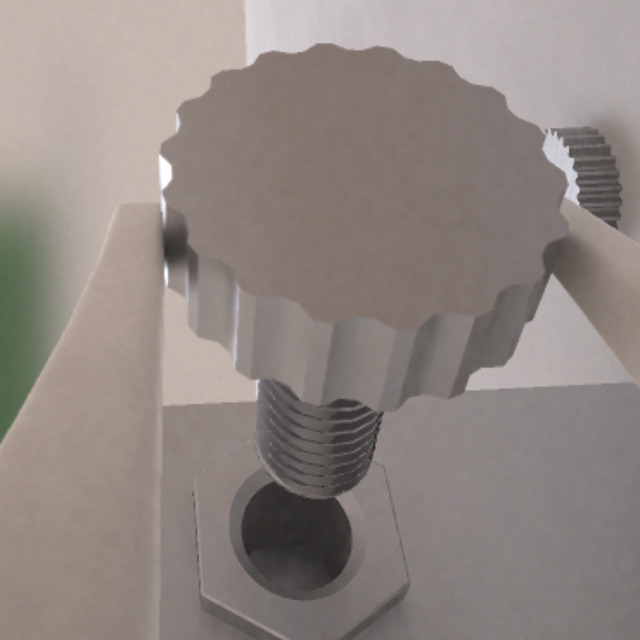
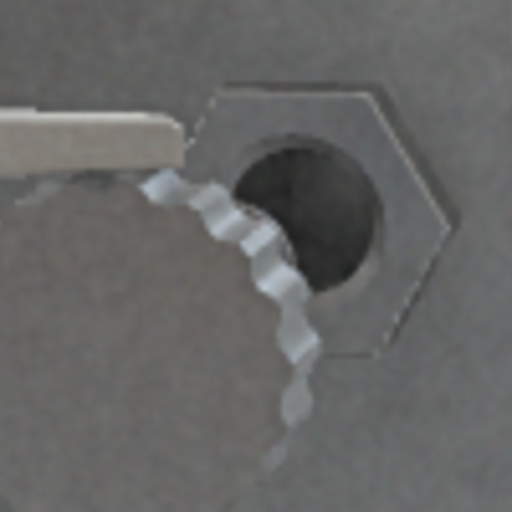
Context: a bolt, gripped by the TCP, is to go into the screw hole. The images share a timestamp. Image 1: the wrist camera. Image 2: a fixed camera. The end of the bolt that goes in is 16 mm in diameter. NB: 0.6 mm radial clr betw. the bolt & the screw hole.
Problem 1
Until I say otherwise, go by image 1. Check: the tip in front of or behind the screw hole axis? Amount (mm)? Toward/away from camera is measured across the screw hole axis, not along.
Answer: 0.0 mm

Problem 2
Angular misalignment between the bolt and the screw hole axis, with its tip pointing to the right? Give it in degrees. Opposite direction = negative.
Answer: +1

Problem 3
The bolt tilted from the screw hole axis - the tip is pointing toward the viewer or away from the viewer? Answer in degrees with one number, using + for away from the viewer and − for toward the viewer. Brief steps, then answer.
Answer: If it were straight, the bolt would be seen about 27° from end-on
It's seen about 30° from end-on
Its tail end leans 30 - 27 = 3° away from the viewer, so its tip points toward the viewer
Final answer: -3
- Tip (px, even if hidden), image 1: (312, 444)
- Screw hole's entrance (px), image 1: (297, 526)
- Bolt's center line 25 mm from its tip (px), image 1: (331, 332)
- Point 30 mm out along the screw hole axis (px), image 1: (315, 433)
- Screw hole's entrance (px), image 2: (295, 224)
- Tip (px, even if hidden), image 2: (228, 268)
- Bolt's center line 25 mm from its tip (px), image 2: (172, 314)
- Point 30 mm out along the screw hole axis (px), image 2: (220, 274)
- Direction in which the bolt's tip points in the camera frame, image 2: [0.38, -0.16, 0.91]
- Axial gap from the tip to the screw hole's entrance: 27.0 mm
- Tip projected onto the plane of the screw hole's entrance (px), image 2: (295, 223)
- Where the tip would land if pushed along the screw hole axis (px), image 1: (296, 527)
